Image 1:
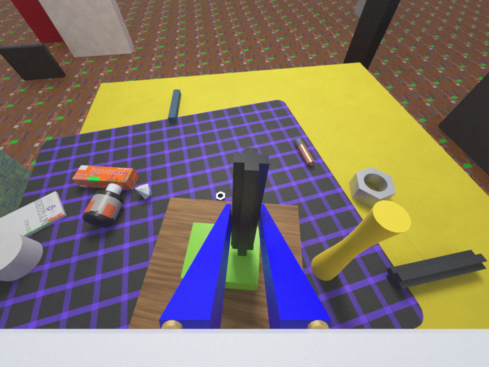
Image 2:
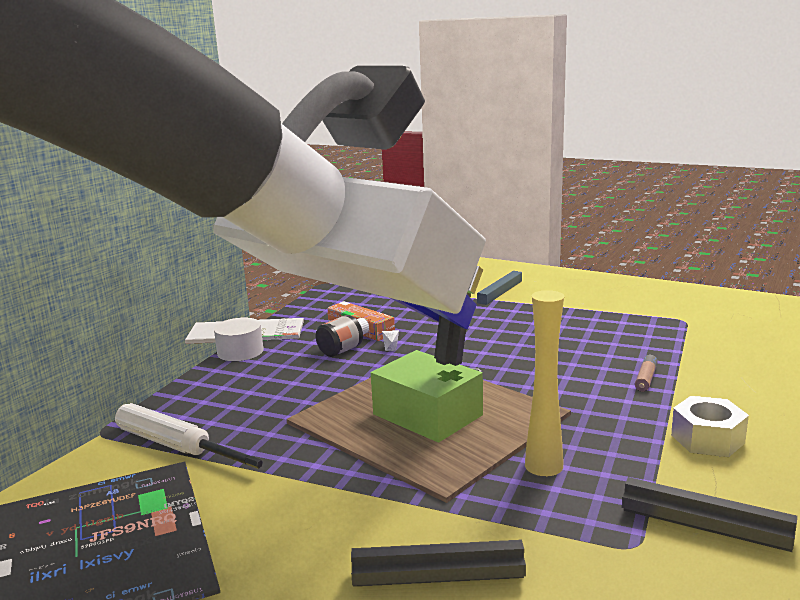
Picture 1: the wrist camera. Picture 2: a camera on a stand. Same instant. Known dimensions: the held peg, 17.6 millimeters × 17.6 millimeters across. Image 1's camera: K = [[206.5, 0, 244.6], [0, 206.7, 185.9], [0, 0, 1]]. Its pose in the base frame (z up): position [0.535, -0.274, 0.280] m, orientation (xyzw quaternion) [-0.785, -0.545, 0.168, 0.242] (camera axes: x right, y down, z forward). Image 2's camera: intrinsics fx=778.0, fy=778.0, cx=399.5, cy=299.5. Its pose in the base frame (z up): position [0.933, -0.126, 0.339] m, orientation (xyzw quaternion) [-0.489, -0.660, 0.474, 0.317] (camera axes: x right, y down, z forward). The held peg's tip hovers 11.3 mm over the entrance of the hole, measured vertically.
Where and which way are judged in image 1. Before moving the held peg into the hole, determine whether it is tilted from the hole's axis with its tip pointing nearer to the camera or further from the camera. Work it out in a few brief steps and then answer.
If it were straight, the held peg would be seen about 19° from end-on
It's seen about 28° from end-on
Its tail end leans 28 - 19 = 9° further from the camera, so its tip points nearer to the camera
Answer: Nearer

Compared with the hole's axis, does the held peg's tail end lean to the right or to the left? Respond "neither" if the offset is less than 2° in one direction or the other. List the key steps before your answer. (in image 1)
Tip at (242, 242)
50 mm back along its center line: (246, 202)
If it were straight, that would be at (241, 213)
The difference has a component of 5.8 px to the right
At about 1.65 px/mm, that's 5.8 / 1.65 = 3.5 mm
Its tail end leans asin(3.5 / 50) = 4° that way, so its tip points to the left
Answer: Right

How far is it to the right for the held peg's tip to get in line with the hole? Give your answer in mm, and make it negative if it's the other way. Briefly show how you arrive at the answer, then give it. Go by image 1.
Tip at (242, 242), hole at (242, 245)
Gap along the axis ≈ 11.3 mm
Pushed straight in, it lands at (242, 246)
Its miss has a component of 0.6 px to the left
Scale that way ≈ 1.19 px/mm
Offset = 0.6 / 1.19 = 0.5 mm
Answer: +0.5
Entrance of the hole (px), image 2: (449, 375)
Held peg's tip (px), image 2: (447, 360)
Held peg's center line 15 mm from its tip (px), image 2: (450, 339)
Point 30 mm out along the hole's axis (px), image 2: (448, 334)
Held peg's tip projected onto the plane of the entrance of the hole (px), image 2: (448, 376)

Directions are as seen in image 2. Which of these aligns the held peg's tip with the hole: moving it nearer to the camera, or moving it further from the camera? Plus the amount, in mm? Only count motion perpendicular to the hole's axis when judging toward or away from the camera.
0.8 mm further
